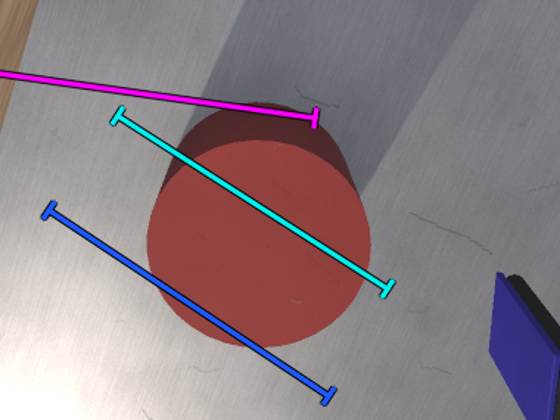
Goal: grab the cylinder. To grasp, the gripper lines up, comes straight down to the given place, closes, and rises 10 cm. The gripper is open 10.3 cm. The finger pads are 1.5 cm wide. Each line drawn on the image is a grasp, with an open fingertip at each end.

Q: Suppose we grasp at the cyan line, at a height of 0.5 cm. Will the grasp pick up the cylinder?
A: Yes.
